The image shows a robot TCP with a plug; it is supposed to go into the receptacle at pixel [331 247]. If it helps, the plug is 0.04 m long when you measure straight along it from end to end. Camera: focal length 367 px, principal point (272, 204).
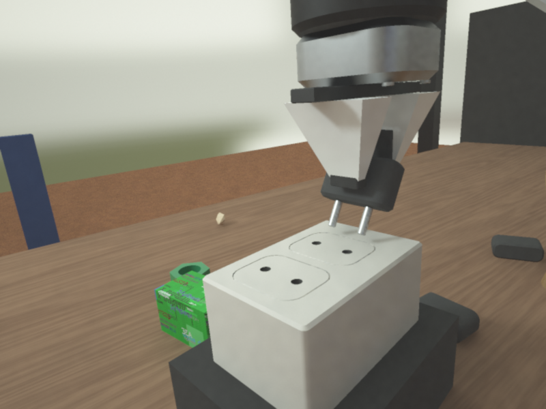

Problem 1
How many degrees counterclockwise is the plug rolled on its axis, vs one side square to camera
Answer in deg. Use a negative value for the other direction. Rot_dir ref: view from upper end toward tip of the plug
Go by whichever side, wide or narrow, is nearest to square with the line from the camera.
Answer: -33

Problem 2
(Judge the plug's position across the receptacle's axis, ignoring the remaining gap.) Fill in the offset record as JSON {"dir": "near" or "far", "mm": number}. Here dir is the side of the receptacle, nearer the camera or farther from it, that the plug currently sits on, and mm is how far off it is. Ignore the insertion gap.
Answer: {"dir": "far", "mm": 11.3}

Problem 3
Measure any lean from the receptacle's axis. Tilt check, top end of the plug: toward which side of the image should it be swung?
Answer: Left

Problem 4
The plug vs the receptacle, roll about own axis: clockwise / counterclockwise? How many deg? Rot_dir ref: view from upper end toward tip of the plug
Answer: Clockwise, 2°

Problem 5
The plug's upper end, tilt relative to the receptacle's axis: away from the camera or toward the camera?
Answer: Away

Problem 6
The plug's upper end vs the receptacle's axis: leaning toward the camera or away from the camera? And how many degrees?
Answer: Away, 23°
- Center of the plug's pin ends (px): (345, 230)
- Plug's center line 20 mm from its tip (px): (356, 194)
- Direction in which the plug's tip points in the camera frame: [-0.29, 0.95, -0.04]
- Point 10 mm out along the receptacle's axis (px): (330, 228)
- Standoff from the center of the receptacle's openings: 4.6 mm
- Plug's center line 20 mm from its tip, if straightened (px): (345, 194)
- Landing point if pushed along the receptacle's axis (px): (345, 238)
